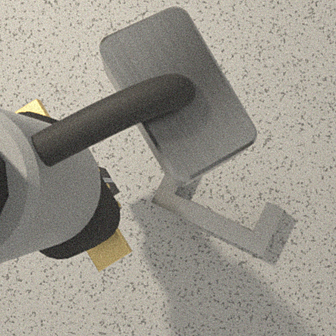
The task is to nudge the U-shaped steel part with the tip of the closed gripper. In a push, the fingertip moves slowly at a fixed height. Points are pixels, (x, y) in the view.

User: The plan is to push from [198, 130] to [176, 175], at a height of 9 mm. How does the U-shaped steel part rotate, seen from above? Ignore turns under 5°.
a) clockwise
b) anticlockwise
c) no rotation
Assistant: b
